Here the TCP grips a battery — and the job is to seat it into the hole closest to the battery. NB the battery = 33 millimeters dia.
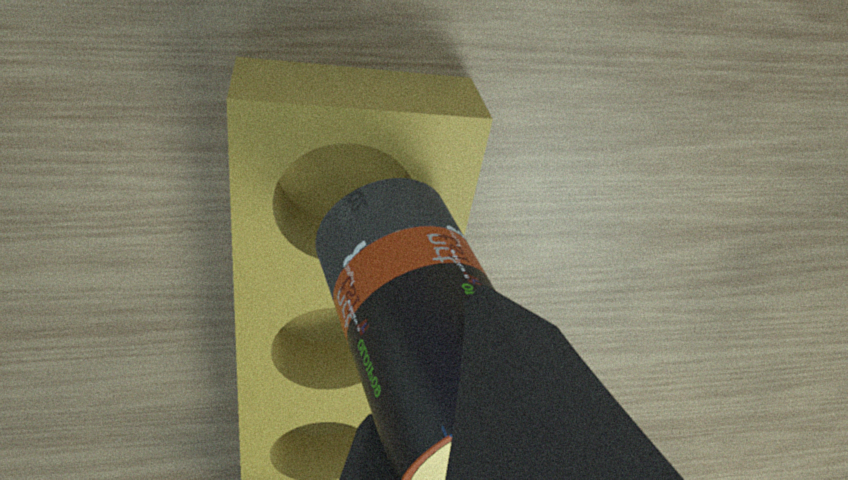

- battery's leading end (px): (382, 231)
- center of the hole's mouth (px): (346, 207)
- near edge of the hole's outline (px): (336, 143)
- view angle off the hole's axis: 35°
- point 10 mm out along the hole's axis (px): (348, 231)
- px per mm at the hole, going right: 4.1
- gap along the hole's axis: 5.8 mm
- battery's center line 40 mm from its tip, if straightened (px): (402, 356)
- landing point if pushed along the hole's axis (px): (379, 217)
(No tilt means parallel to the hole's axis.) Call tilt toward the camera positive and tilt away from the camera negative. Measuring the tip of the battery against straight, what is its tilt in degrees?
+8°
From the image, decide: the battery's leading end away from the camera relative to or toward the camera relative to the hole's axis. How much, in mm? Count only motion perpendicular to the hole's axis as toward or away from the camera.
away, 4.4 mm
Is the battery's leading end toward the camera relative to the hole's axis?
no
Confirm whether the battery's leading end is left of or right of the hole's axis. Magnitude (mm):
right, 7.9 mm
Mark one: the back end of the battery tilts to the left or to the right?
right
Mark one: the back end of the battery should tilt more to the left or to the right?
left
